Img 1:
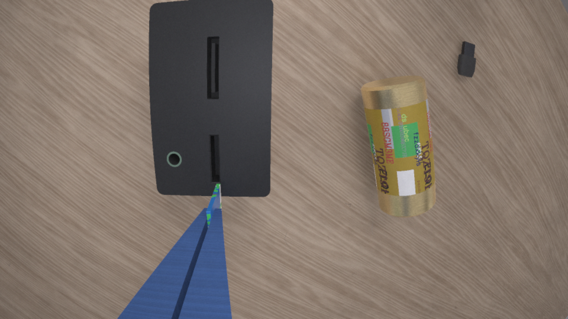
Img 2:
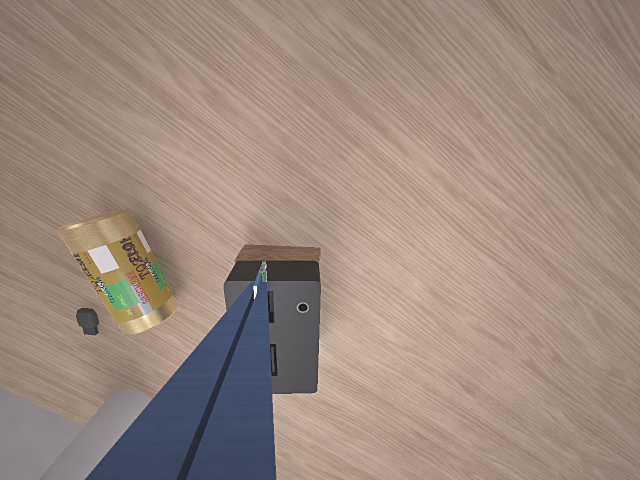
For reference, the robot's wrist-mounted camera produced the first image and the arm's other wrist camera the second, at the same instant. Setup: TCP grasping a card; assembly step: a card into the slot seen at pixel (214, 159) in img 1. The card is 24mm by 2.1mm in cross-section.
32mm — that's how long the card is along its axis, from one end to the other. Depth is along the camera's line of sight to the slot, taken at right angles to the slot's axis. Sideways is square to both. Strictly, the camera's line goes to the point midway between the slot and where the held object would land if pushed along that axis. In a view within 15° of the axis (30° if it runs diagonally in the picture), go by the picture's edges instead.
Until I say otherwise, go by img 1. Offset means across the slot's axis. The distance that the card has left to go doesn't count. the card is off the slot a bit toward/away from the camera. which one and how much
away, 22 mm
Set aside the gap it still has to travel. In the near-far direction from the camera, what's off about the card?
It's too far from the camera.
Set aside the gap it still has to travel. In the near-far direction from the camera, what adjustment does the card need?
Move it nearer the camera.
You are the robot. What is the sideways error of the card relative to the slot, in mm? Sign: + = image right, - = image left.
+12 mm
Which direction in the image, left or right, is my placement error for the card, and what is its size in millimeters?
Right, 12 mm
